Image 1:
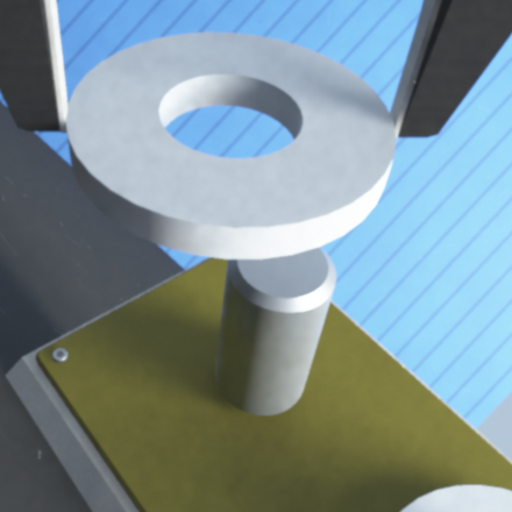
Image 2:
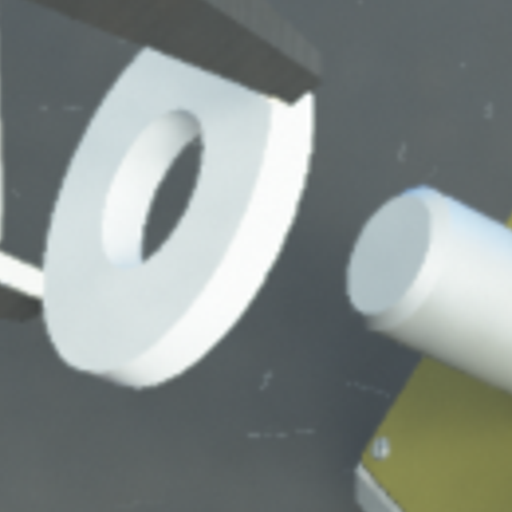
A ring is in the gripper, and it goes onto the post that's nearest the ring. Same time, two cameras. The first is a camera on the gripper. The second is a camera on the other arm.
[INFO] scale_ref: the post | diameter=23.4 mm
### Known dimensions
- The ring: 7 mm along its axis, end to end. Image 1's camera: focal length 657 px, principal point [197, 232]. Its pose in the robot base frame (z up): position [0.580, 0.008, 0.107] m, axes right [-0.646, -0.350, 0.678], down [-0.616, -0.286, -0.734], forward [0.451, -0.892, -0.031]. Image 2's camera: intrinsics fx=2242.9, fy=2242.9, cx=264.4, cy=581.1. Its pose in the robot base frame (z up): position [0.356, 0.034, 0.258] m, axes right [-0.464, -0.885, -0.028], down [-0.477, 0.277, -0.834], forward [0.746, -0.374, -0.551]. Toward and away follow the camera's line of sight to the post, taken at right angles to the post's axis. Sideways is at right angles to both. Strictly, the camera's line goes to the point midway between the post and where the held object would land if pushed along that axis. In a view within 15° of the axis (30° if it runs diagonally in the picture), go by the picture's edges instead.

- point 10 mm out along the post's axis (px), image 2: [339, 229]
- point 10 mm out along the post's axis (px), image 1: [289, 229]
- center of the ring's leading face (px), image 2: [189, 207]
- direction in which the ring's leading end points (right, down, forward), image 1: [-0.05, 0.70, 0.71]
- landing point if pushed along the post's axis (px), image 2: [330, 274]
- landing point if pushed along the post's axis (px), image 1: [217, 248]
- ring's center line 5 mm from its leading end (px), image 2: [163, 194]
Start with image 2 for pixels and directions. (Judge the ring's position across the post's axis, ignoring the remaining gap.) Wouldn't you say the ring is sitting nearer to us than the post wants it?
No
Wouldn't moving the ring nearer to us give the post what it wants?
Yes
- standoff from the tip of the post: 27.9 mm
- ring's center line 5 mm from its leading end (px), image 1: [230, 122]
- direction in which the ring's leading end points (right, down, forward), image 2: [0.78, 0.29, 0.56]
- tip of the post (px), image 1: [282, 262]
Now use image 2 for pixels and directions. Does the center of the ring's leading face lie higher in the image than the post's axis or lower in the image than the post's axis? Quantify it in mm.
lower, 6.7 mm
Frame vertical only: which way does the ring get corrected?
Toward the top
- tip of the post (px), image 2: [389, 254]
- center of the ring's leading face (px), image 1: [228, 145]
